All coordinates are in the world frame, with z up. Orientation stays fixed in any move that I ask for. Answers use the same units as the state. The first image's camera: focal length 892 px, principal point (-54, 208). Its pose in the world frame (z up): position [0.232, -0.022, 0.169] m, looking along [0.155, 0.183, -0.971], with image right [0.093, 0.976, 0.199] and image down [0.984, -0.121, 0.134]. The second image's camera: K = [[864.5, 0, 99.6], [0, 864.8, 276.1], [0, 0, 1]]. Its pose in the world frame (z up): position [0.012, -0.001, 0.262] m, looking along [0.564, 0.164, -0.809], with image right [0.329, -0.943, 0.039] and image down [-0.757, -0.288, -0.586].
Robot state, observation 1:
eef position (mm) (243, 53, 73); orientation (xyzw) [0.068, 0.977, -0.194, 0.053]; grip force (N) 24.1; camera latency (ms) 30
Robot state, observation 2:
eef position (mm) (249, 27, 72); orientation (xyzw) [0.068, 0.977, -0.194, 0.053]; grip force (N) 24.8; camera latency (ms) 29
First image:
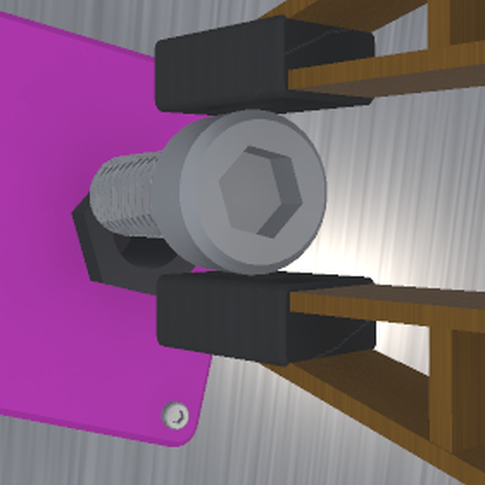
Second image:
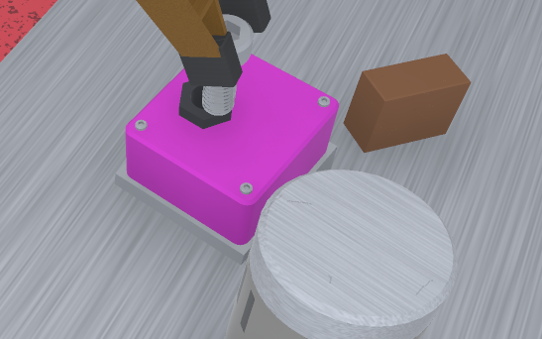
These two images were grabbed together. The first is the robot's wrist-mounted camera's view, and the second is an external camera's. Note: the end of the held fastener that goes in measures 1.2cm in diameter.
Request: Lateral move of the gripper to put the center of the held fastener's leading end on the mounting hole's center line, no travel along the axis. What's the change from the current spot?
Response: (6, 6, 0)
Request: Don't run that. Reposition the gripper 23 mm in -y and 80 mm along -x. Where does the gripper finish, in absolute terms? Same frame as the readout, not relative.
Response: (169, 4, 72)
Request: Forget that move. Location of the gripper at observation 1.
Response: (243, 53, 73)
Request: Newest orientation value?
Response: [0.068, 0.977, -0.194, 0.053]
